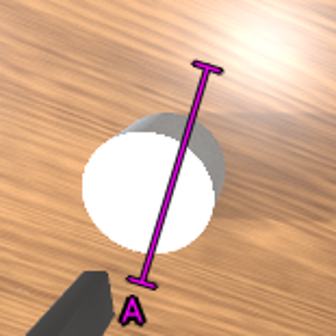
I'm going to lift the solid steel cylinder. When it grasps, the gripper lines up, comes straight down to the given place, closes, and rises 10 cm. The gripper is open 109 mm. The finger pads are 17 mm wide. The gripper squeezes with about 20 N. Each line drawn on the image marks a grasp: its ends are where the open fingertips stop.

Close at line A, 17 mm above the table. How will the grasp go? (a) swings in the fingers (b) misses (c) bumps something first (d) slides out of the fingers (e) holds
e
